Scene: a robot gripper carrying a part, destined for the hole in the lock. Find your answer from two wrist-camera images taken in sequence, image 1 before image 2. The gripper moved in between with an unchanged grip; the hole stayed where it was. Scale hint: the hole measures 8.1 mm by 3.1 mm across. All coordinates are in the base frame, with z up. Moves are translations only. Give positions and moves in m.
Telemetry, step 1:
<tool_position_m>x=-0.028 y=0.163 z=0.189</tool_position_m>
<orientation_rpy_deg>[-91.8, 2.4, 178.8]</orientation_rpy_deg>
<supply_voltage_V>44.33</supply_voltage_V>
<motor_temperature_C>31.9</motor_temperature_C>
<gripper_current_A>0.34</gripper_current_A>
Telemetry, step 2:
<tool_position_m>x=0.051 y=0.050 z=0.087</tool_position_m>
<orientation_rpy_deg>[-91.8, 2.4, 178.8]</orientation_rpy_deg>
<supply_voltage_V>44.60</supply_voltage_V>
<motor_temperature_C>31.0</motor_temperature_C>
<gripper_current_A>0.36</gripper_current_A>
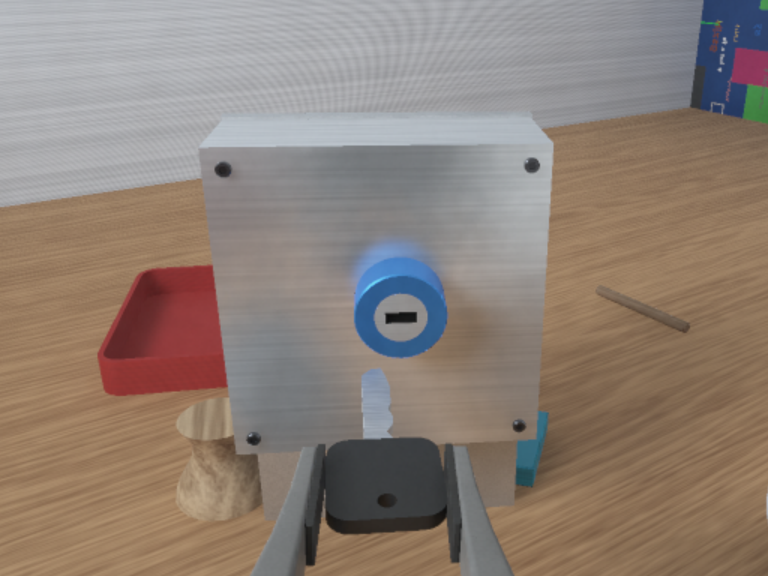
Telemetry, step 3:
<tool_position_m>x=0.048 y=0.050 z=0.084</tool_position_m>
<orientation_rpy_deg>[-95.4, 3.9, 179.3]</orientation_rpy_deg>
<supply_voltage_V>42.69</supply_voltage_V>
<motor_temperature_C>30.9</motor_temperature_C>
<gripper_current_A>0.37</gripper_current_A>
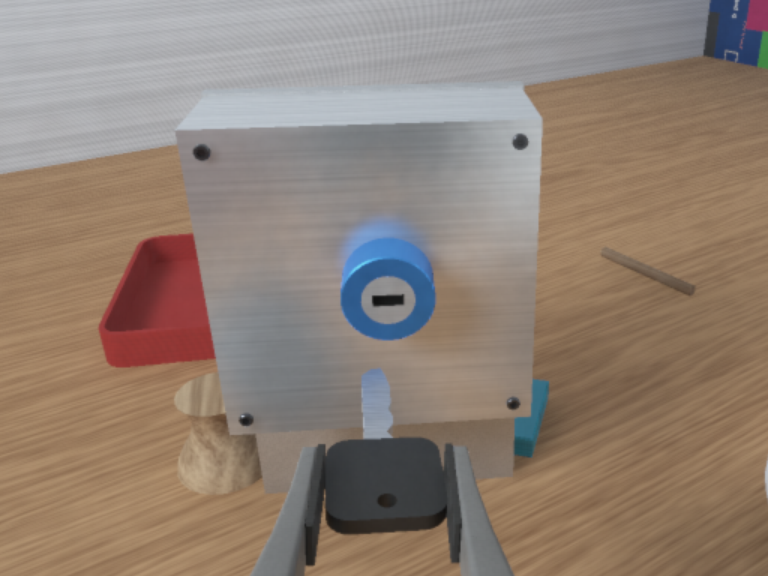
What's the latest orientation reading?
[-95.4, 3.9, 179.3]
